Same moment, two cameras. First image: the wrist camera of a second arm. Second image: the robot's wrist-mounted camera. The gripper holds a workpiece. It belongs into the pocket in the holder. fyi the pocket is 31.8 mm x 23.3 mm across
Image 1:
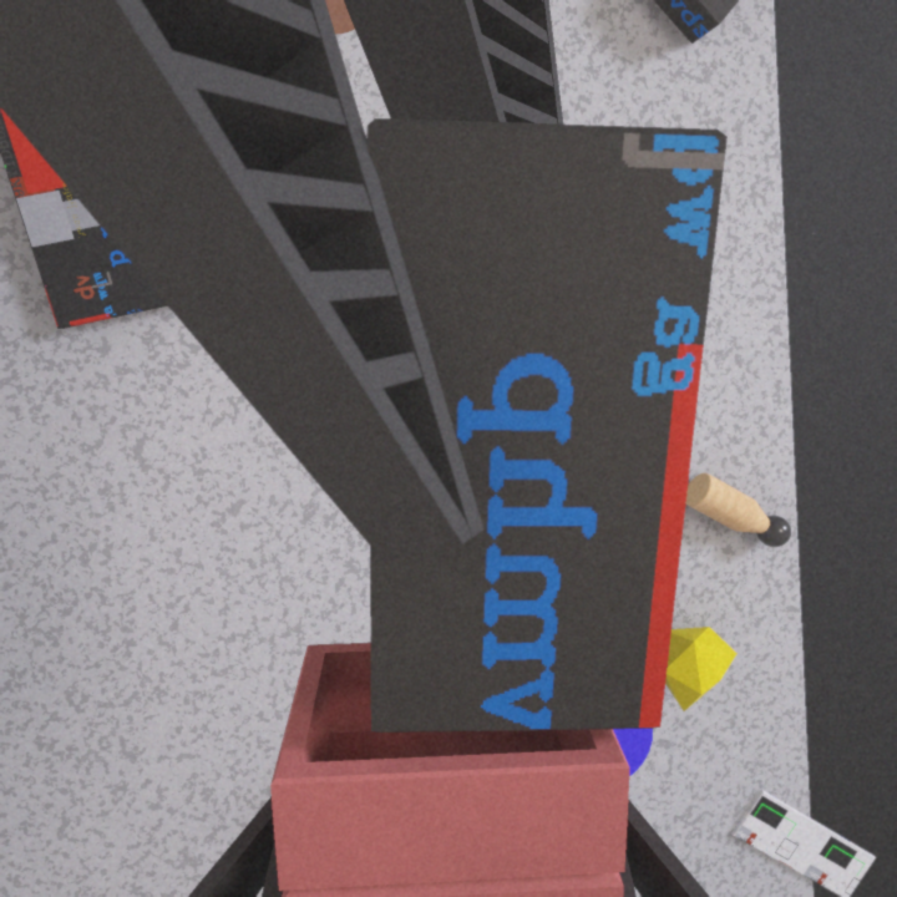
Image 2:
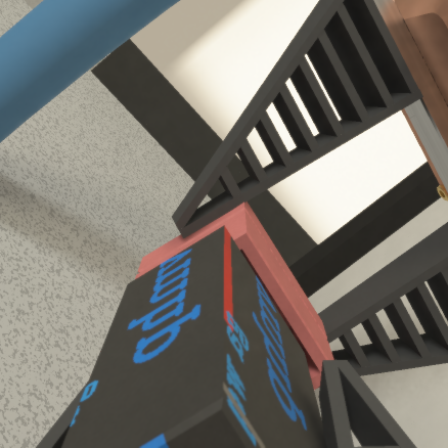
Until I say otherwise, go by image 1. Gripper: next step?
Swing the workpiece's tail end 2° left, pivoting on its tip. Move the workpiece 7.2 mm left. Then push it straight in.

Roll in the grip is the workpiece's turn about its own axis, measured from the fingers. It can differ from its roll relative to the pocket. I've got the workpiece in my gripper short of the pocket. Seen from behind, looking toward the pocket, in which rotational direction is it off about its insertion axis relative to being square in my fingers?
Counter-clockwise

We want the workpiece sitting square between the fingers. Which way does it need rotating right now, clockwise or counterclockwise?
It needs rotating clockwise, by 31°.

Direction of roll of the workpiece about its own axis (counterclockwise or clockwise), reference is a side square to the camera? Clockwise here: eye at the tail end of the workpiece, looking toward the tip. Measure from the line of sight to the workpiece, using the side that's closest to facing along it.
Counterclockwise
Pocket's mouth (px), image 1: (445, 695)
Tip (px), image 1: (504, 675)
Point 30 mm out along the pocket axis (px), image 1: (441, 458)
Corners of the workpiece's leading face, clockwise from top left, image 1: (383, 632), (602, 631), (652, 728), (377, 732)
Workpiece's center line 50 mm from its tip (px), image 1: (524, 250)
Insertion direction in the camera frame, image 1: [0.01, 0.97, 0.24]
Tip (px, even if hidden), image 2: (216, 317)
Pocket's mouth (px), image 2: (234, 340)
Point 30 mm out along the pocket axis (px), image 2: (235, 439)
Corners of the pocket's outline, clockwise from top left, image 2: (145, 306), (242, 248), (321, 372), (226, 428)
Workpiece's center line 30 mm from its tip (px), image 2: (214, 404)
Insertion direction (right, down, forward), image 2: [-0.02, -0.11, 0.99]
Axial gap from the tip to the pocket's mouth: 2.5 mm
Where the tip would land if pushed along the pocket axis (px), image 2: (217, 311)
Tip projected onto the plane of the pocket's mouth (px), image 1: (503, 694)

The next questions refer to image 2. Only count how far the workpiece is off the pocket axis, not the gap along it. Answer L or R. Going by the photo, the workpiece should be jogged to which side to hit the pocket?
R
